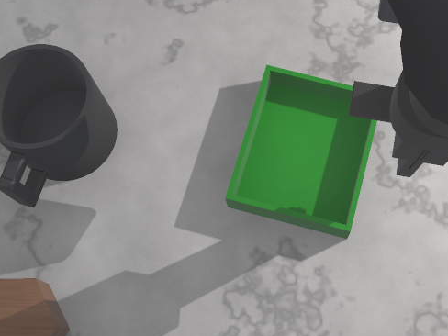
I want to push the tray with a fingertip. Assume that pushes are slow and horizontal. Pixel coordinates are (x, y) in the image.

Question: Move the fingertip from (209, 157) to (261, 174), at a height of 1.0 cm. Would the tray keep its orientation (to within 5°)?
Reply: No
